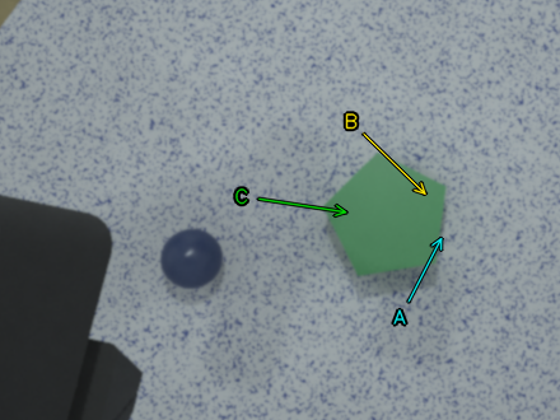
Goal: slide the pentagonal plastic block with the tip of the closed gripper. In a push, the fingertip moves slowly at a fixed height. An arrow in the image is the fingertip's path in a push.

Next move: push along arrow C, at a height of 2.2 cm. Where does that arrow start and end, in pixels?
From (258, 198) to (345, 212)

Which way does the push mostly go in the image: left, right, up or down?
right

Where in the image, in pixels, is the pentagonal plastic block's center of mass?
(388, 218)

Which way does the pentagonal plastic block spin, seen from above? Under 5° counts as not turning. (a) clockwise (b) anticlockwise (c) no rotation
c
